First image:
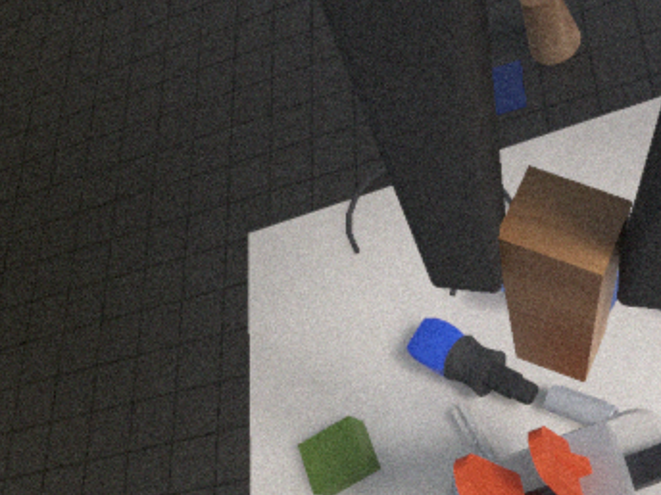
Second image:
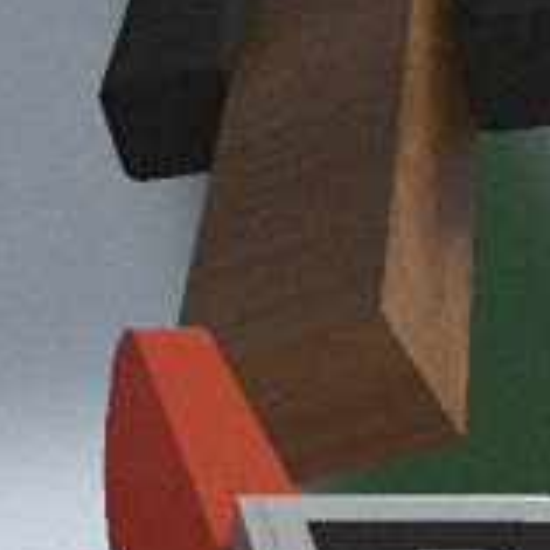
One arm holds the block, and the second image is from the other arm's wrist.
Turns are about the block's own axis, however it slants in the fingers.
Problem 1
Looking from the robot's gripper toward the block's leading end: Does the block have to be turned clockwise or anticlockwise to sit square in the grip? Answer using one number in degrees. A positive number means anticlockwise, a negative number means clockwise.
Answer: 16
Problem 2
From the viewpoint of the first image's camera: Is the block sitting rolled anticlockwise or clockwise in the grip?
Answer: Clockwise
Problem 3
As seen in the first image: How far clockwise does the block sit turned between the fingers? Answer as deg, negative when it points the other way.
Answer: 16
